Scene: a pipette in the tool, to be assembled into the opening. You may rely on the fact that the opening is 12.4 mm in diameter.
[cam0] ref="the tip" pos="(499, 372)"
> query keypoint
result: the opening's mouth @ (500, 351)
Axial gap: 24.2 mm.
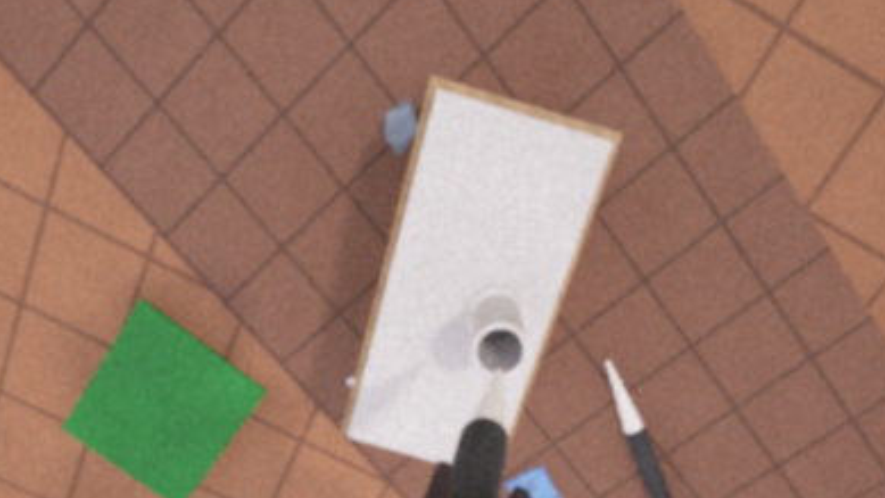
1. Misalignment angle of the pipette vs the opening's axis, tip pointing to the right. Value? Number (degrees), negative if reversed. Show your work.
Tip at (499, 372)
50 mm back along its center line: (476, 471)
If it were straight, that would be at (507, 453)
The difference has a component of 32.3 px to the left
At about 5.55 px/mm, that's 32.3 / 5.55 = 5.8 mm
Its rear end leans asin(5.8 / 50) = 7° that way, so its tip points to the right
=> 7
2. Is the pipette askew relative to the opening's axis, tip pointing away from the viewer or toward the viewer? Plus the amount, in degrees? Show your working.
If it were straight, the pipette would be seen about 17° from end-on
It's seen about 21° from end-on
Its rear end leans 21 - 17 = 4° away from the viewer, so its tip points toward the viewer
=> Toward, 4°
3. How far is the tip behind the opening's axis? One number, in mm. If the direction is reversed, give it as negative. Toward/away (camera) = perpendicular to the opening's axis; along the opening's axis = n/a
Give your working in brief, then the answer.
Tip at (499, 372), opening at (500, 351)
Gap along the axis ≈ 24.2 mm
Pushed straight in, it lands at (497, 345)
Its miss has a component of 6.0 px toward the viewer
Scale that way ≈ 3.71 px/mm
Offset = 6.0 / 3.71 = 1.6 mm
=> -1.6
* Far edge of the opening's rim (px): (502, 373)
